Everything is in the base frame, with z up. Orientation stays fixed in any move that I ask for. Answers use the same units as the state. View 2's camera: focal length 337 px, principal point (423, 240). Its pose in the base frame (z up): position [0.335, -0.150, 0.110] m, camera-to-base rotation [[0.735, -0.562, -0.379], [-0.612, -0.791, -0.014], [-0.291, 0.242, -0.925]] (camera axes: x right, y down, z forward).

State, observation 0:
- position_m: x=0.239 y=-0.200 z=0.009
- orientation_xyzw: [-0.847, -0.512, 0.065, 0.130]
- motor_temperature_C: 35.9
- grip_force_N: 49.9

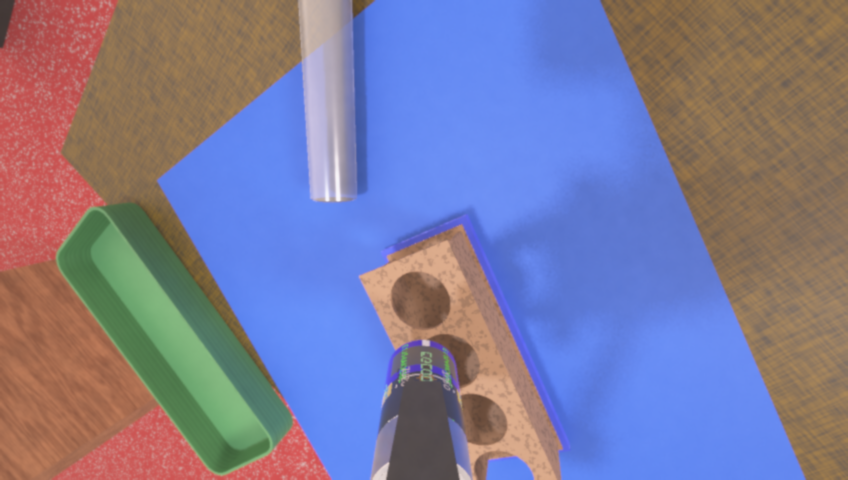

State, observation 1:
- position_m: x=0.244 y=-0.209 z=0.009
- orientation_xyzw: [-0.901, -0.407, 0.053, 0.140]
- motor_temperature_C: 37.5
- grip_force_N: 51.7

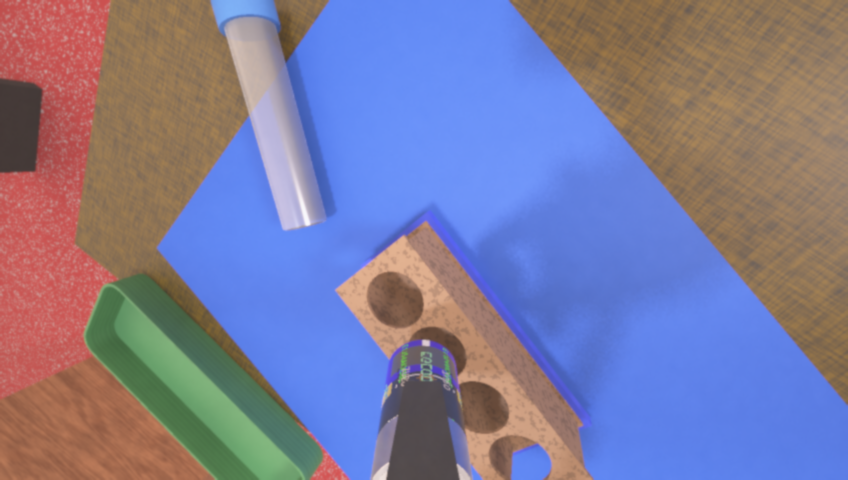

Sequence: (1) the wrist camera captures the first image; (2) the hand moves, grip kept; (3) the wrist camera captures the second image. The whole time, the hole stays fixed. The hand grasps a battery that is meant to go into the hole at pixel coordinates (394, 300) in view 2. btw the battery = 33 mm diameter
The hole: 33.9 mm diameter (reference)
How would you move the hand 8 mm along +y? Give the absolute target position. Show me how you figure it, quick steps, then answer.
Now at x=0.244 y=-0.209 z=0.009
Move by x=0.000 y=0.008 z=0.000
x: 0.244 + 0.000 = 0.244
y: -0.209 + 0.008 = -0.201
z: 0.009 + 0.000 = 0.009
Answer: x=0.244 y=-0.201 z=0.009

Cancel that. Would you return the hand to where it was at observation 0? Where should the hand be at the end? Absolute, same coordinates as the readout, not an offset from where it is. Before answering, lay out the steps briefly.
Now at x=0.244 y=-0.209 z=0.009
Move by x=-0.005 y=0.009 z=0.000
x: 0.244 - 0.005 = 0.239
y: -0.209 + 0.009 = -0.200
z: 0.009 + 0.000 = 0.009
Answer: x=0.239 y=-0.200 z=0.009
